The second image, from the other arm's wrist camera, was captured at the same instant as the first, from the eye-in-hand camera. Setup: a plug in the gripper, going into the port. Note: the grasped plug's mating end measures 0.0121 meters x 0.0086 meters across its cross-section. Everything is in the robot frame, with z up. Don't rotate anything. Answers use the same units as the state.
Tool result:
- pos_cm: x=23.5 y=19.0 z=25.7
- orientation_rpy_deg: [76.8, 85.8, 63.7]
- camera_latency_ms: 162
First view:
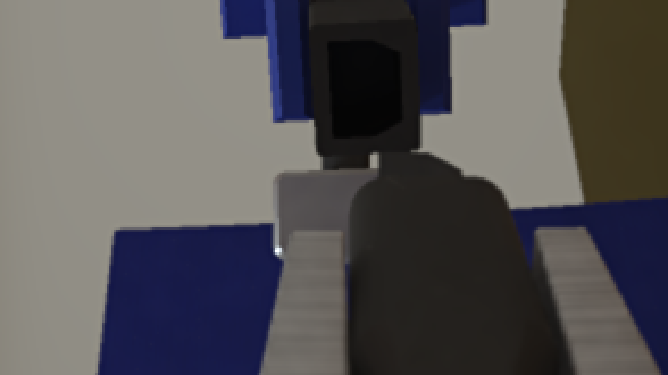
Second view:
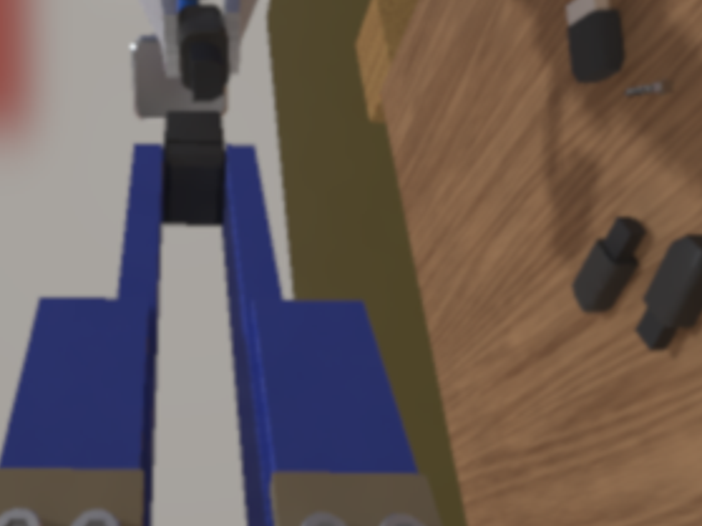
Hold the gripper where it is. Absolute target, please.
x=23.5 y=19.0 z=25.7
